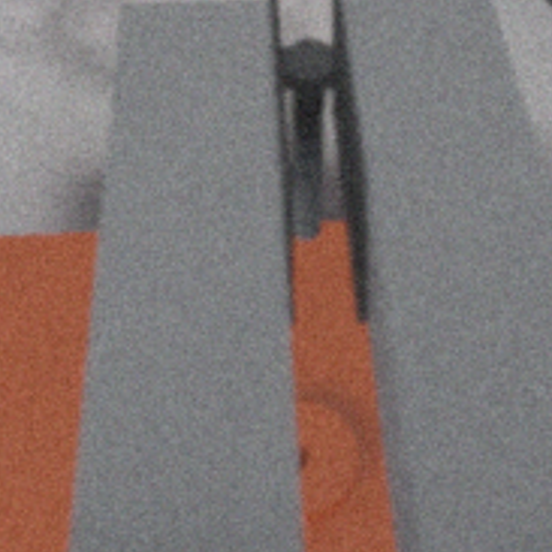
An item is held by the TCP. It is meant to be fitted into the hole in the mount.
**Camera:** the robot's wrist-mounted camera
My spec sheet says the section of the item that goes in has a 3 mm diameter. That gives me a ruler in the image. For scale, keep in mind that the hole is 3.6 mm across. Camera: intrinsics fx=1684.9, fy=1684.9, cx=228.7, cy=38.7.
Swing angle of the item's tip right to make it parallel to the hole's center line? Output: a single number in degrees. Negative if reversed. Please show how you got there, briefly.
Tip at (306, 229)
20 mm back along its center line: (308, 107)
If it were straight, that would be at (308, 96)
The difference has a component of 0.3 px right
At about 11.32 px/mm, that's 0.3 / 11.32 = 0.0 mm
Its rear end leans asin(0.0 / 20) = 0° that way
Answer: 0
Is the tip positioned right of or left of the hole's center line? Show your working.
Tip at (306, 229), hole at (294, 455)
Gap along the axis ≈ 46.7 mm
Pushed straight in, it lands at (303, 462)
Its miss has a component of 9.1 px right
Scale that way ≈ 8.47 px/mm
Offset = 9.1 / 8.47 = 1.1 mm
Answer: right
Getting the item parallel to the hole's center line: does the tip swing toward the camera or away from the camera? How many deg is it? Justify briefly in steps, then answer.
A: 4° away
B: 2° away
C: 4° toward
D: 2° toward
Tip at (306, 229)
20 mm back along its center line: (308, 107)
If it were straight, that would be at (308, 96)
The difference has a component of 11.3 px toward the camera
At about 8.65 px/mm, that's 11.3 / 8.65 = 1.3 mm
Its rear end leans asin(1.3 / 20) = 4° that way, so its tip points away from the camera
Answer: C
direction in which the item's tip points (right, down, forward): [0.03, 0.62, 0.78]
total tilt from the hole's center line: 4°
